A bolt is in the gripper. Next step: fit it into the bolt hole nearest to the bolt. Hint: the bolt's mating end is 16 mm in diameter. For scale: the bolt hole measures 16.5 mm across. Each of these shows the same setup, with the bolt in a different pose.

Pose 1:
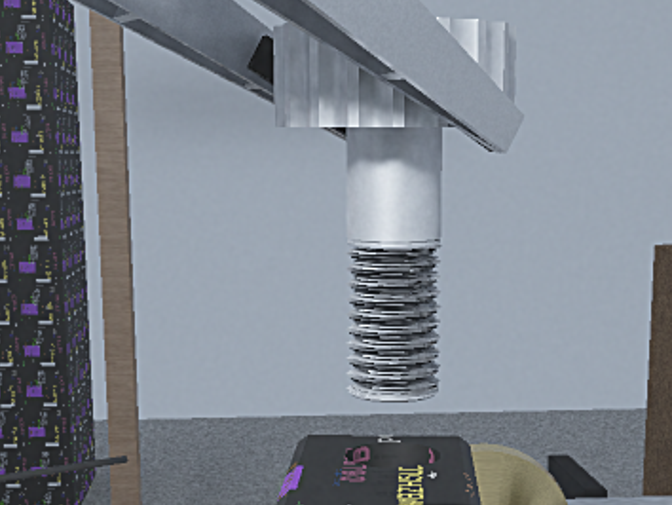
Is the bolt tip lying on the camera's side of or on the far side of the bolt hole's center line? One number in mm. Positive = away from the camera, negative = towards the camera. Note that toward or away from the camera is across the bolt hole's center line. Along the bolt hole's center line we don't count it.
0
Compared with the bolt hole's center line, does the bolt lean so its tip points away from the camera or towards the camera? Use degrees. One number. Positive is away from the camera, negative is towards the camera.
0.0
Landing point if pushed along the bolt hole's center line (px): (392, 454)

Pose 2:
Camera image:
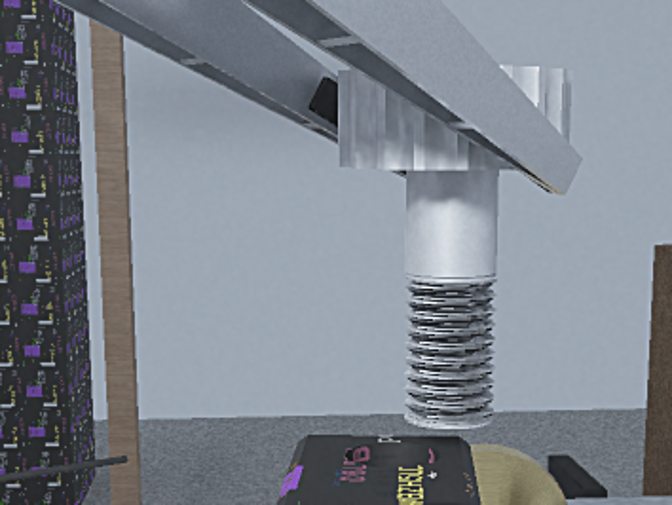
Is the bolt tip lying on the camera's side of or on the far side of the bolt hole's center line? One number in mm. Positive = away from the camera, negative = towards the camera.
6
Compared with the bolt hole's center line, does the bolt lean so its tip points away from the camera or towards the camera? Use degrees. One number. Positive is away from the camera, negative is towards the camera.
0.0
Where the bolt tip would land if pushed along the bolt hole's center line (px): (448, 445)

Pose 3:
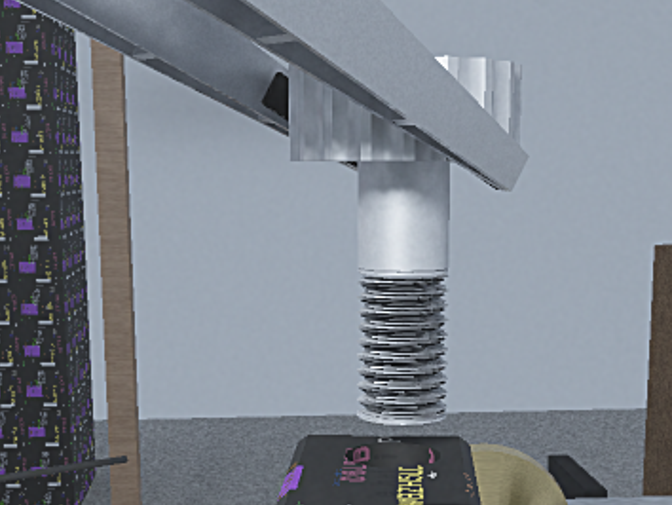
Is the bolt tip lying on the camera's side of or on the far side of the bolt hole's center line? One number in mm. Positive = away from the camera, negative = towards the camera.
5
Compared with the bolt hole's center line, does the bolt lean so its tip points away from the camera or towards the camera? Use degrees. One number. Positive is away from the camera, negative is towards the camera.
-1.9
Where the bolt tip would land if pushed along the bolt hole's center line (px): (401, 447)

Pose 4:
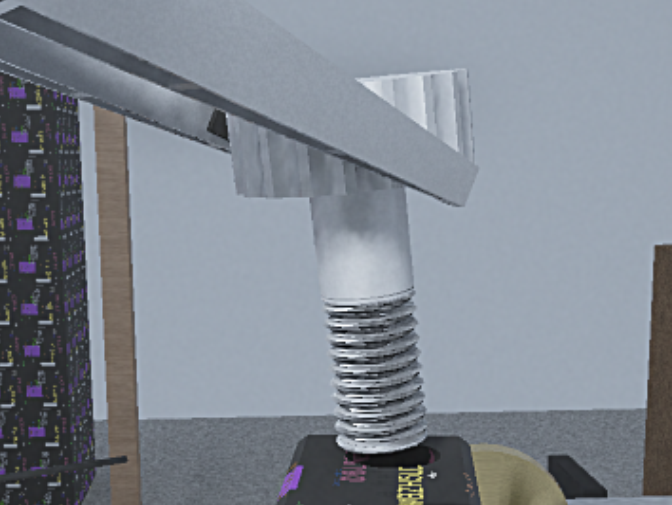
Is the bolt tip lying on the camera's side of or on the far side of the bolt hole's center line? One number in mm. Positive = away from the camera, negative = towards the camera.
-1
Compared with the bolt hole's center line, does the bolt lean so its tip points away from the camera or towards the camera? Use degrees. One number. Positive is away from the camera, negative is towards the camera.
3.2
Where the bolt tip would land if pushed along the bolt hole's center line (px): (382, 456)

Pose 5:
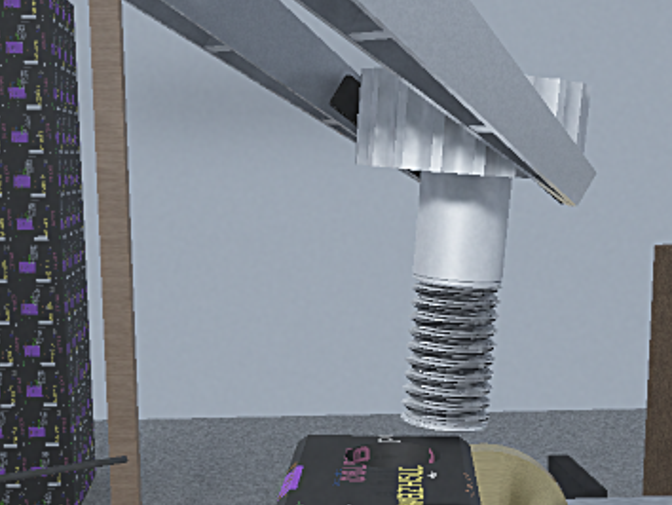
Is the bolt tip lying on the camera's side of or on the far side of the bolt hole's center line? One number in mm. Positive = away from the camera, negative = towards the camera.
8
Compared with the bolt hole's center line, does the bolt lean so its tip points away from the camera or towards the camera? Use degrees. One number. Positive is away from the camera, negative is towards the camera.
-0.9
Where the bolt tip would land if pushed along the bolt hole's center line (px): (444, 442)

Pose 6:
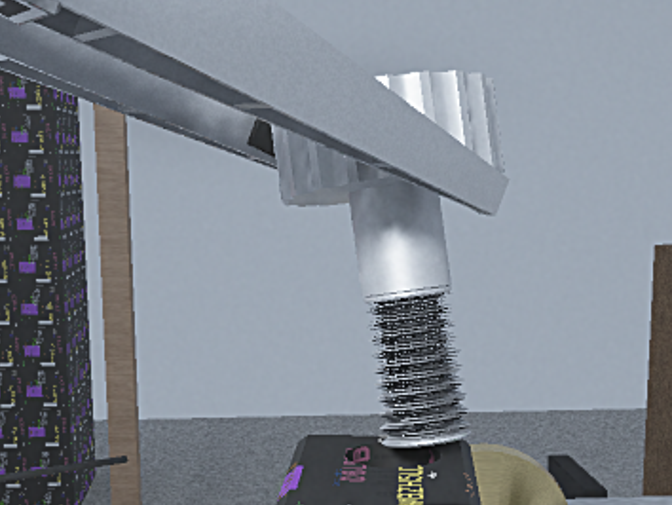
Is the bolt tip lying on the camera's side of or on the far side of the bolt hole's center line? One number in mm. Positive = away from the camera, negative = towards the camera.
3
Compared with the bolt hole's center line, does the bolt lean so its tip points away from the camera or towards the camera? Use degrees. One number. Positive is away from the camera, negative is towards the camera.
-8.4
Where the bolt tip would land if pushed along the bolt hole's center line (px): (426, 449)

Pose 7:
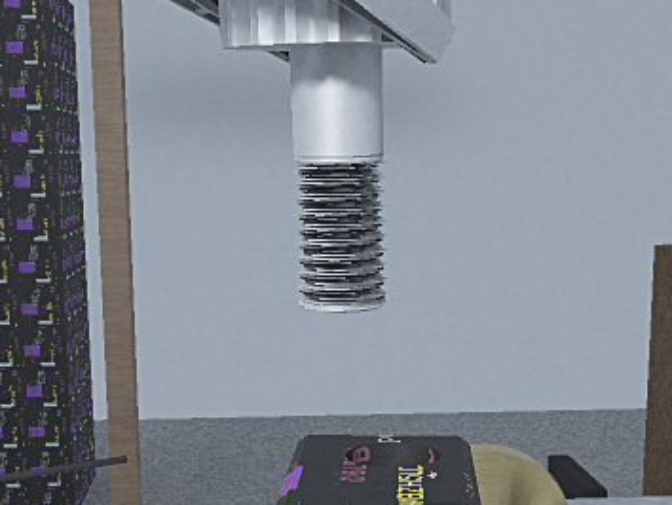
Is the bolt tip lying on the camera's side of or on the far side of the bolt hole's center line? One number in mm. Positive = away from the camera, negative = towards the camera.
12
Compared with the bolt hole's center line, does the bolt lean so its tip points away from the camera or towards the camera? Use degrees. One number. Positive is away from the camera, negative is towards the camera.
1.6
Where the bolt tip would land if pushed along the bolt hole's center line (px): (343, 437)
